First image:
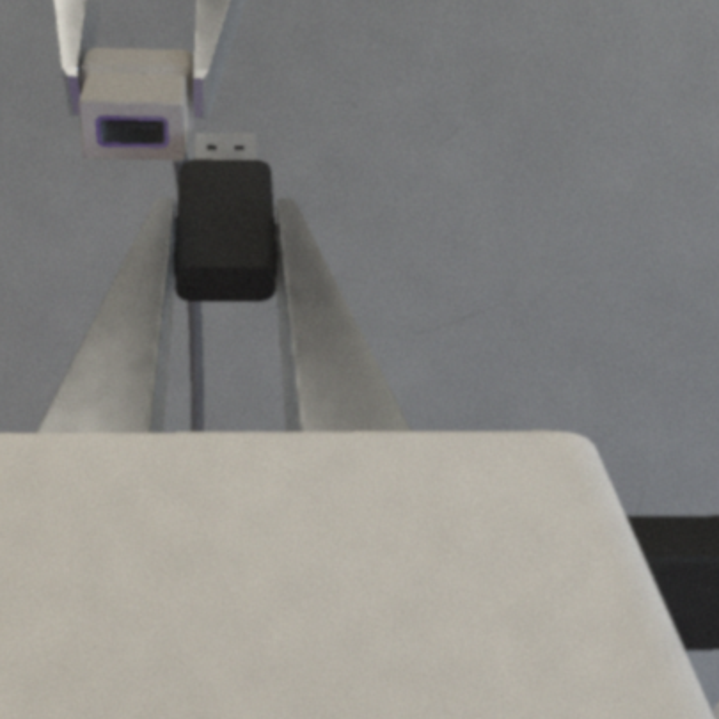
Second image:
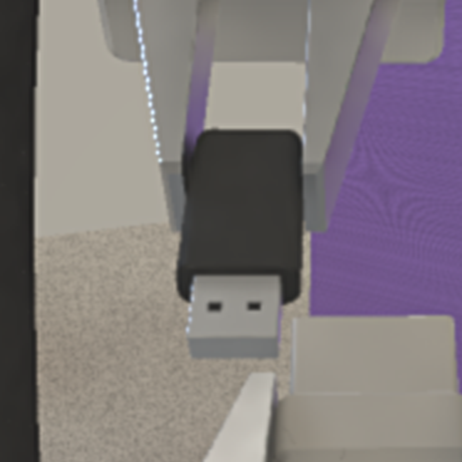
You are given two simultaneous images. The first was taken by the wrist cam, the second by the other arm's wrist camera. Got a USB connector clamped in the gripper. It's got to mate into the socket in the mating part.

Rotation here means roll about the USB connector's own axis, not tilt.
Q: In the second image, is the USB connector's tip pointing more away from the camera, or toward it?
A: Toward
